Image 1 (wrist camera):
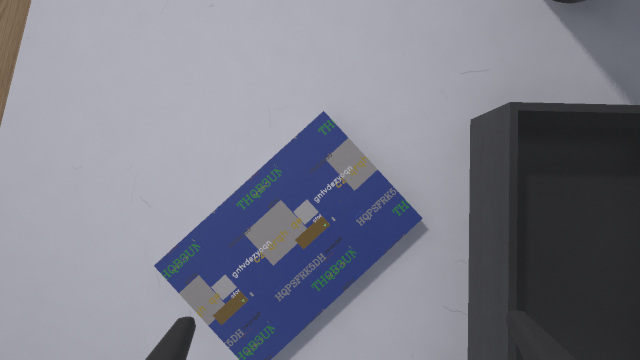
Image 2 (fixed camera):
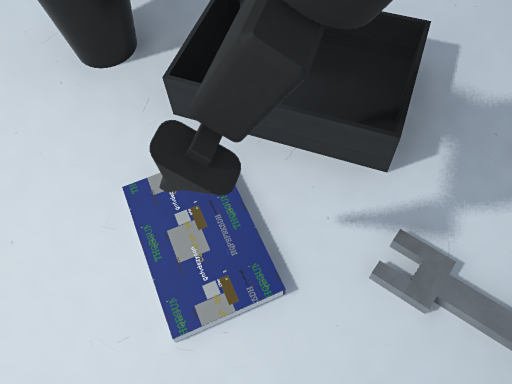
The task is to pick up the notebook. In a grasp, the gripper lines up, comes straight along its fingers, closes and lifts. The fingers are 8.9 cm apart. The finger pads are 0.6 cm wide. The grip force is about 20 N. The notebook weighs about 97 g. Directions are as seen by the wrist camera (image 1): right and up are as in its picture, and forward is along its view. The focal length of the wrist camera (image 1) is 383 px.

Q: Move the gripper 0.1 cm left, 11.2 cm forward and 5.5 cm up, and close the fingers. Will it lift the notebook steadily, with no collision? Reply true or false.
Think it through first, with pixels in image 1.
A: Open fingertips: [256, 155] and [410, 153]
Their height above the table: 0.9 cm
Way in: clear.
The fingers overlap it by 0.5 cm from their tips.
They meet a corner or a slope.
That's too steep for friction to hold.
Answer: false
